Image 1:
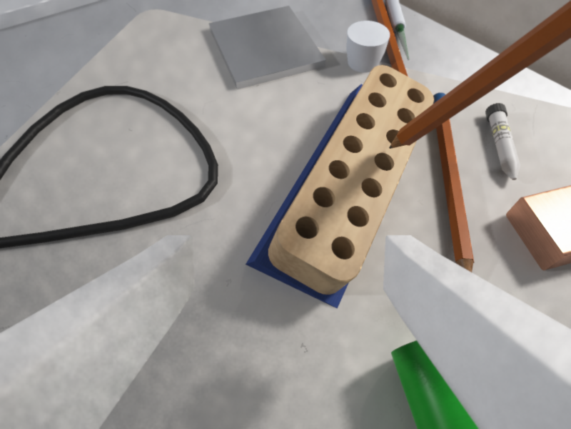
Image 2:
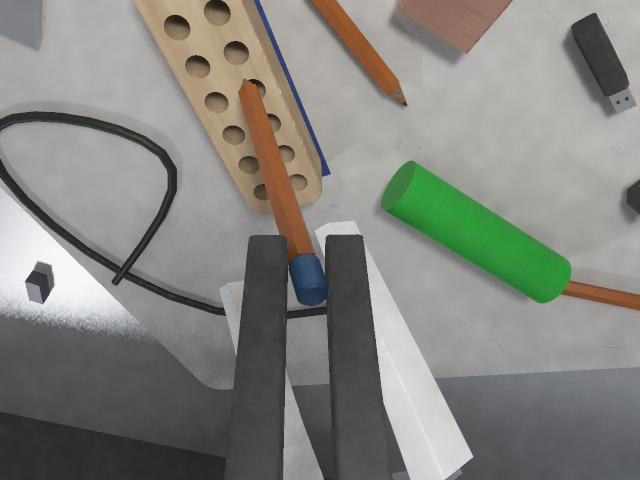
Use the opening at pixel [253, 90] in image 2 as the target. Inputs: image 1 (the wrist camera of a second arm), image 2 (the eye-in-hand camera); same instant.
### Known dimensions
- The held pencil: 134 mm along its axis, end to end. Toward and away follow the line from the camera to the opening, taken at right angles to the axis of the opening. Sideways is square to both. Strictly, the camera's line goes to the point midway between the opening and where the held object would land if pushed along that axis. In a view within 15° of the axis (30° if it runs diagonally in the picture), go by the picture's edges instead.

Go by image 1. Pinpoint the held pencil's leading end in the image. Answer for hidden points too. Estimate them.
(389, 147)
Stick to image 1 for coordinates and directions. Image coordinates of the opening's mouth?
(384, 161)
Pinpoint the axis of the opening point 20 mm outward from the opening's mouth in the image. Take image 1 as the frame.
(401, 139)
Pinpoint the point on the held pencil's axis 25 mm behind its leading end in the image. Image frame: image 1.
(420, 125)
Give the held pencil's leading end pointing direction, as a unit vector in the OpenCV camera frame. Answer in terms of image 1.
[-0.35, 0.27, 0.90]
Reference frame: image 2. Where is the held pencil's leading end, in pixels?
(244, 79)
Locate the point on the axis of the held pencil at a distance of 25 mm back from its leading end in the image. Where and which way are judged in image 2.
(253, 106)
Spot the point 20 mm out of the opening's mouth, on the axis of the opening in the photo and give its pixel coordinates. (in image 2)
(250, 112)
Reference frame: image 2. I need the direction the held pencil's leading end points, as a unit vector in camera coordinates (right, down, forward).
[-0.23, -0.65, 0.72]
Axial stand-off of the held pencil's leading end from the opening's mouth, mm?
2.9 mm
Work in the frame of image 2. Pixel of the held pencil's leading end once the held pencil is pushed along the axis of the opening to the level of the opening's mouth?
(245, 76)
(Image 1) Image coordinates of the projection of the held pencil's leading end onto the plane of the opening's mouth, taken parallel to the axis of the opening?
(387, 150)
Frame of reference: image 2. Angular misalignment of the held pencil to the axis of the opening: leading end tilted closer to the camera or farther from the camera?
Farther
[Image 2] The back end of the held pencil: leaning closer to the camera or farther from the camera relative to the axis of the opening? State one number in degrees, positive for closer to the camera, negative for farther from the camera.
+3
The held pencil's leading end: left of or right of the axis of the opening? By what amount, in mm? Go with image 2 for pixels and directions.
4.7 mm left
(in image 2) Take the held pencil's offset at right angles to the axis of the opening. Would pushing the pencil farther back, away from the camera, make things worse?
No
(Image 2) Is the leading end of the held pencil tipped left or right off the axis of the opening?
Left
